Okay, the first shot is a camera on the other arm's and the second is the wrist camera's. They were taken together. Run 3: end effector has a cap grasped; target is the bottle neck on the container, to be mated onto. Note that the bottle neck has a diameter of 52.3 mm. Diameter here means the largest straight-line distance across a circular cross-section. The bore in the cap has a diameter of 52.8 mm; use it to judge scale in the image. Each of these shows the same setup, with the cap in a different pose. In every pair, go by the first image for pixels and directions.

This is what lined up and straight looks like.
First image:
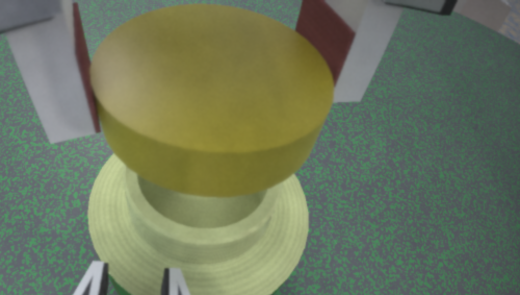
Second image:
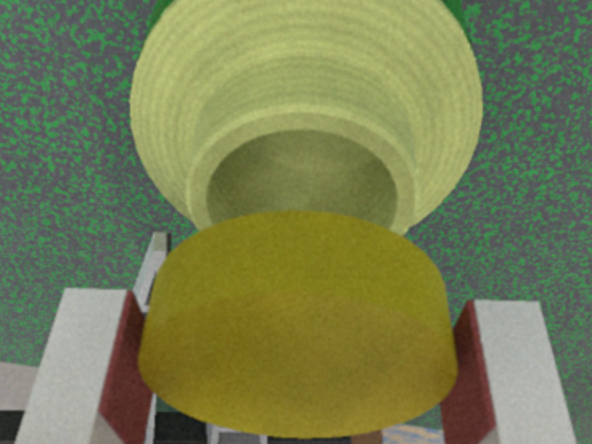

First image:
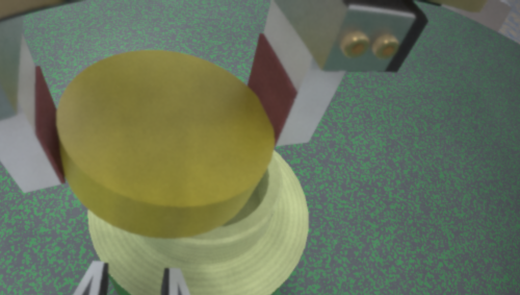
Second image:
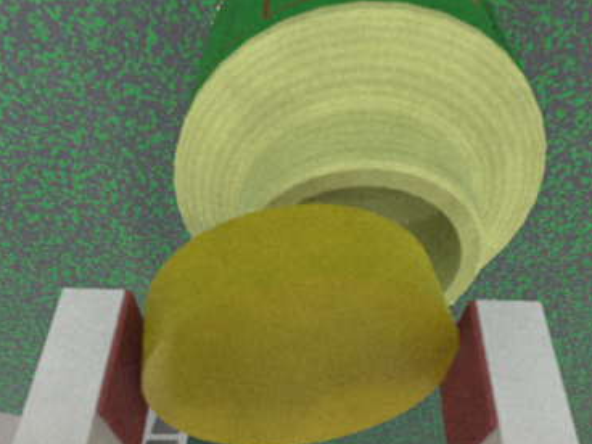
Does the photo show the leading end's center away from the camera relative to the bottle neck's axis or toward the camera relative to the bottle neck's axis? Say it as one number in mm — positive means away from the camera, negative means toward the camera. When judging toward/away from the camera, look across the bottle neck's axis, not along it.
-3.4
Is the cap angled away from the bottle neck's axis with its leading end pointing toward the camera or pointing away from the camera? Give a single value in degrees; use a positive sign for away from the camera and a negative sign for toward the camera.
-1
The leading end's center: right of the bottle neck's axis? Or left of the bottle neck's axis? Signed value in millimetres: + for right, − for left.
-13.0
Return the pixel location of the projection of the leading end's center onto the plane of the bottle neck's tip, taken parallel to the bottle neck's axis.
(162, 176)

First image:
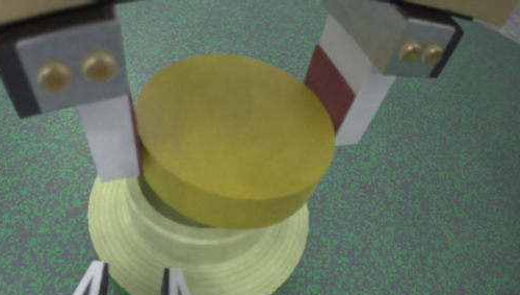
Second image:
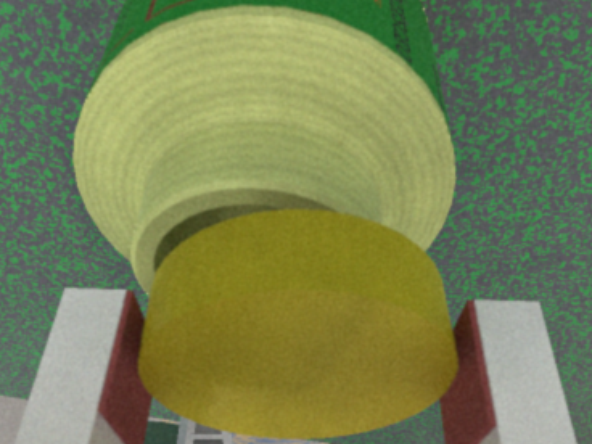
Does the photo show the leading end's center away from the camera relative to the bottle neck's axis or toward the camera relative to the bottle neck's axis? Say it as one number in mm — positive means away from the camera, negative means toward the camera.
3.5
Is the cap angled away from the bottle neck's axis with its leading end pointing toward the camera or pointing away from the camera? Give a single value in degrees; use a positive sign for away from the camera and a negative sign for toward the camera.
-1
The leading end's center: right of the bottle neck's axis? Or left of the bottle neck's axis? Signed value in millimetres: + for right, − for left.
7.3
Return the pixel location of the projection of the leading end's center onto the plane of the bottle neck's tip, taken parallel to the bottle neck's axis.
(227, 164)

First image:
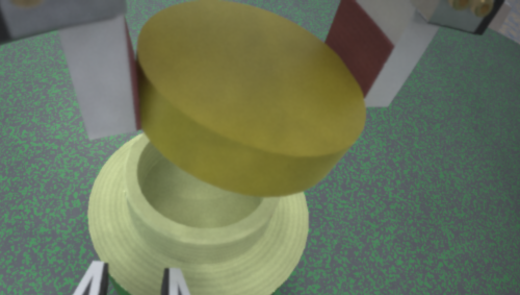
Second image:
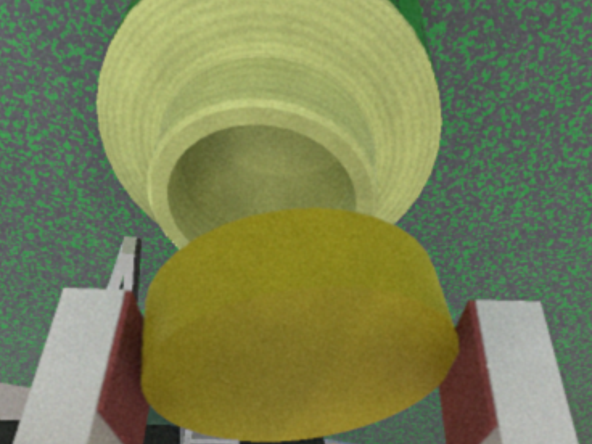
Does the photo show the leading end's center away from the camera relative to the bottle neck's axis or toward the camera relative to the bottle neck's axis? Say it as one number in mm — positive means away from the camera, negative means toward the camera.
1.8
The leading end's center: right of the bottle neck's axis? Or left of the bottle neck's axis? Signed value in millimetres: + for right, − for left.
7.9
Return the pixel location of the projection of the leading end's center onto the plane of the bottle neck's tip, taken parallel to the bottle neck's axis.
(228, 168)

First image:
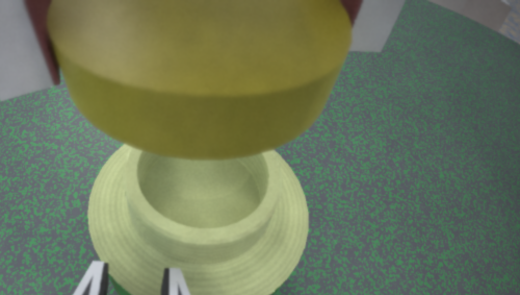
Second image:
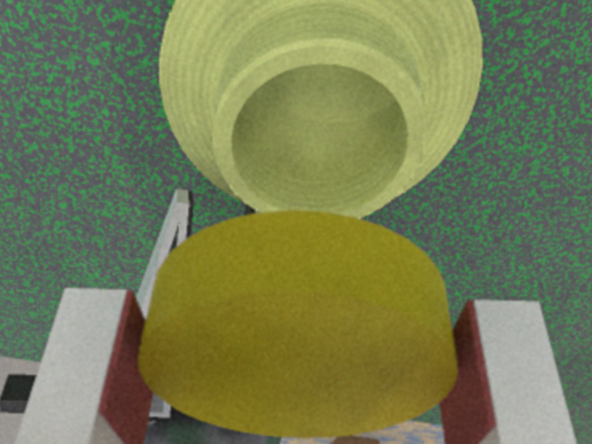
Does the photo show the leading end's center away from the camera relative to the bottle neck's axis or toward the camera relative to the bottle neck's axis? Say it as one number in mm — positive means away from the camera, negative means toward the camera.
-4.3
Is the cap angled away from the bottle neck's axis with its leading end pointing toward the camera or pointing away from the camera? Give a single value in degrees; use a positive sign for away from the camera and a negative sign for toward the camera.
3
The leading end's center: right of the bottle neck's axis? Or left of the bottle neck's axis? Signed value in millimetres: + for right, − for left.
-3.5
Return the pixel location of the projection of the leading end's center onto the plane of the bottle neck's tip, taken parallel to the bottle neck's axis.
(191, 179)
